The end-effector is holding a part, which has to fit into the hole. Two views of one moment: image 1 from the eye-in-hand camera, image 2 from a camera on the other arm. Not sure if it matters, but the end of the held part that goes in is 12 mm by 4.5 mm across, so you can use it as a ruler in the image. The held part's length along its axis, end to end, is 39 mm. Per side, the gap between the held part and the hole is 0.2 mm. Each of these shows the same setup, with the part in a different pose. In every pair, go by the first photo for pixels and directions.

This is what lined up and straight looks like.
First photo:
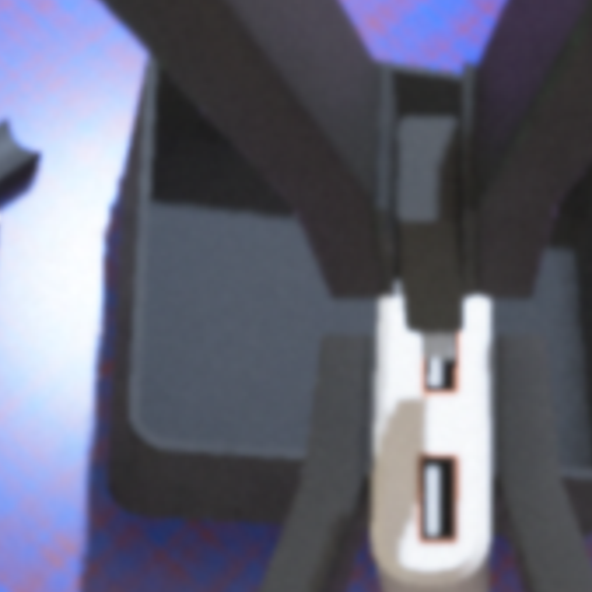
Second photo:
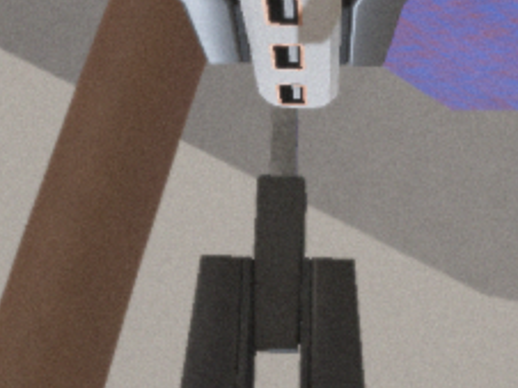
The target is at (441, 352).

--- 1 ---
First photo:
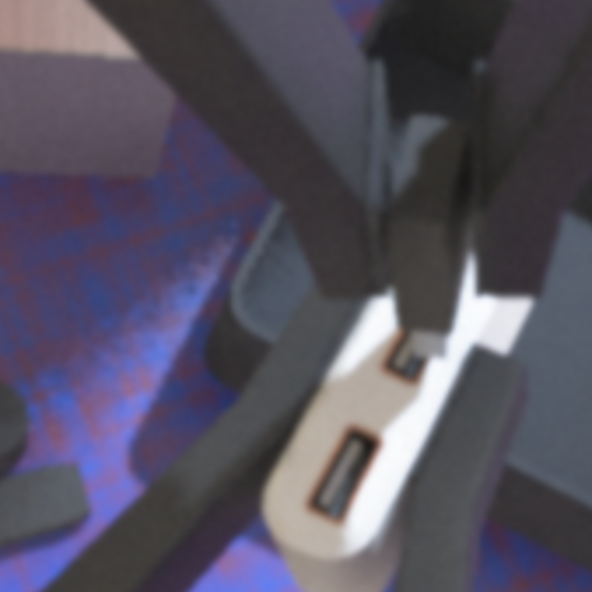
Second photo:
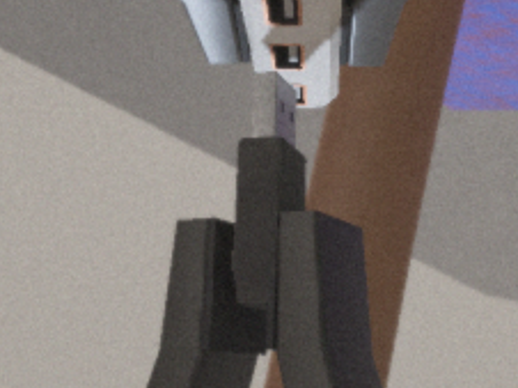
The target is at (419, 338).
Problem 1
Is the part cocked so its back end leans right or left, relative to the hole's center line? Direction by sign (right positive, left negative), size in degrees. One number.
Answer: 0

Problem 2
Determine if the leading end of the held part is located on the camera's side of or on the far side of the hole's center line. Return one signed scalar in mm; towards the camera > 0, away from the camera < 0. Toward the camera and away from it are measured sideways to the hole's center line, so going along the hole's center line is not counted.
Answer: -0.8

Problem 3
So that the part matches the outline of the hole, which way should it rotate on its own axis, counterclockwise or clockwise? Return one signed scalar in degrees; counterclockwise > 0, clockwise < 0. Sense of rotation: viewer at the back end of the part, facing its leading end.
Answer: -15

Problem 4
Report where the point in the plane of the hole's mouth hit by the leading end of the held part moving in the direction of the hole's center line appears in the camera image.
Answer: (439, 331)

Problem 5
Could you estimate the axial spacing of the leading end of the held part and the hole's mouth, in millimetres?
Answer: 3.8 mm

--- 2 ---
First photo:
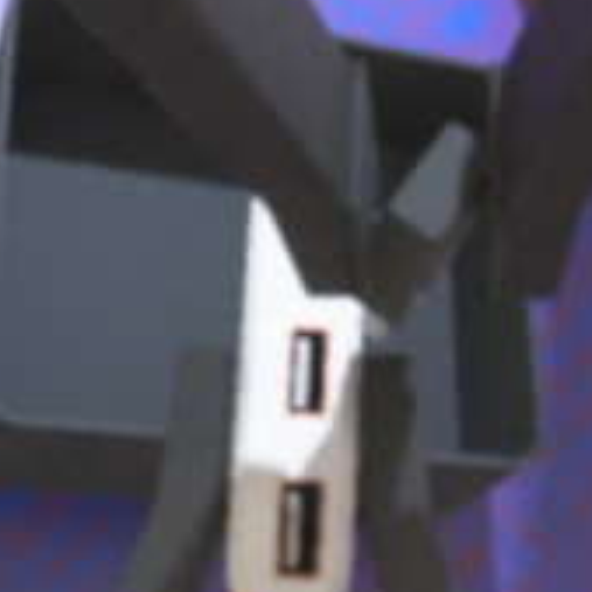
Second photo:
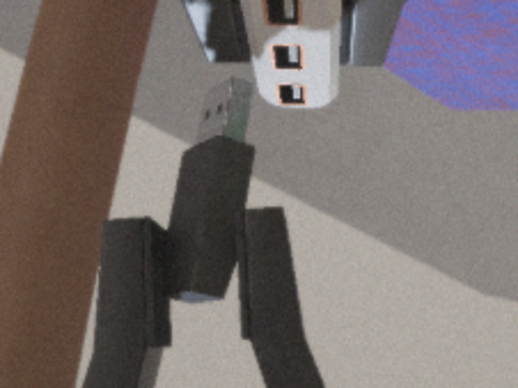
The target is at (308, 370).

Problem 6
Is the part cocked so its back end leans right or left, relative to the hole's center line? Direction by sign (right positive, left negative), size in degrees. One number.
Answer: 6

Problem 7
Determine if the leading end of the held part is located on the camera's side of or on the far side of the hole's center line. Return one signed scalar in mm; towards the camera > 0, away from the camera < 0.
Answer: -9.6

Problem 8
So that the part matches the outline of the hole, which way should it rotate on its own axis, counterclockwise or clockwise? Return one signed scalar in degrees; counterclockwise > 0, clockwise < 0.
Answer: 32

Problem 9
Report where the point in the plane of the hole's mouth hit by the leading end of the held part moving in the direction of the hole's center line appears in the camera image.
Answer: (392, 308)

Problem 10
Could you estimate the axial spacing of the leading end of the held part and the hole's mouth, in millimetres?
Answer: 2.5 mm

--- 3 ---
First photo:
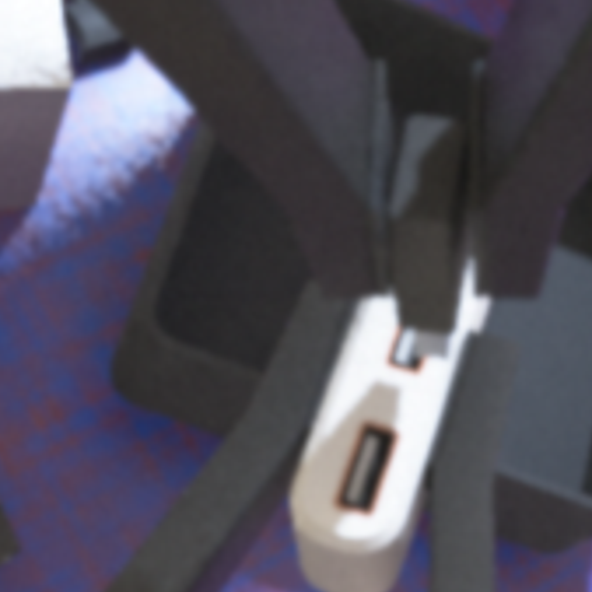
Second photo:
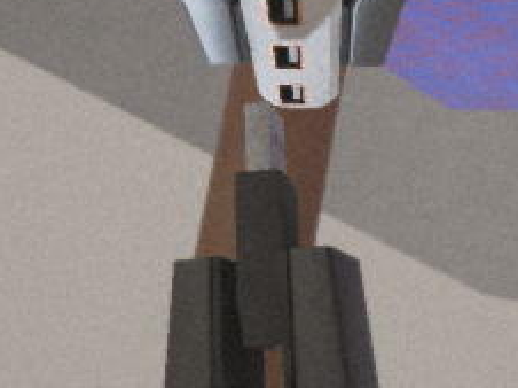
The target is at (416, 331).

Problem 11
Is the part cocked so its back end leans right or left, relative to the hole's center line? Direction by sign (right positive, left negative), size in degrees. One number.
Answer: -4

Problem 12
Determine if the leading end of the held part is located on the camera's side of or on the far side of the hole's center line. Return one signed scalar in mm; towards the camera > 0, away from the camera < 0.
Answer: 2.7

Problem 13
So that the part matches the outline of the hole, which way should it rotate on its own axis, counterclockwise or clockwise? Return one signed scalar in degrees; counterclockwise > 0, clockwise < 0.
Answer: -8

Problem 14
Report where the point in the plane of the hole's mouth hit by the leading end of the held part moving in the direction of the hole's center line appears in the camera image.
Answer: (435, 350)

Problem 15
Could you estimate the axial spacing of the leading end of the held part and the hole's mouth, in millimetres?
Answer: 10.6 mm

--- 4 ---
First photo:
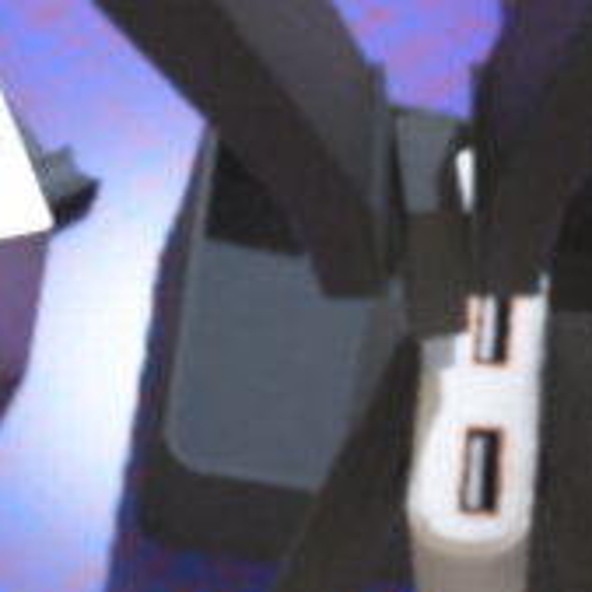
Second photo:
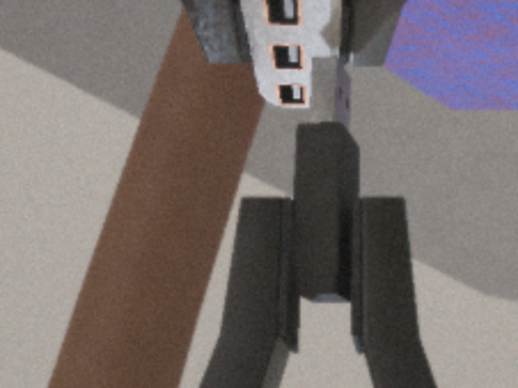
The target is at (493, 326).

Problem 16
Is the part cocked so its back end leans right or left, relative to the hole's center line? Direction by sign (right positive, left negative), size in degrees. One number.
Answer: 1

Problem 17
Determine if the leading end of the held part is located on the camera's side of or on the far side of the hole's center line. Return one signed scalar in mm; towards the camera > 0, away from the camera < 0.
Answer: 2.7

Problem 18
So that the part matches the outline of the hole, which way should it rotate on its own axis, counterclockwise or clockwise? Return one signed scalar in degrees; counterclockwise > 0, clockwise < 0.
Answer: -13

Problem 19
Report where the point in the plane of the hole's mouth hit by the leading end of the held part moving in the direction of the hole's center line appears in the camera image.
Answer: (434, 344)

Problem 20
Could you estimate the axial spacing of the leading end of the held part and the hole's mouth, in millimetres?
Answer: 2.9 mm
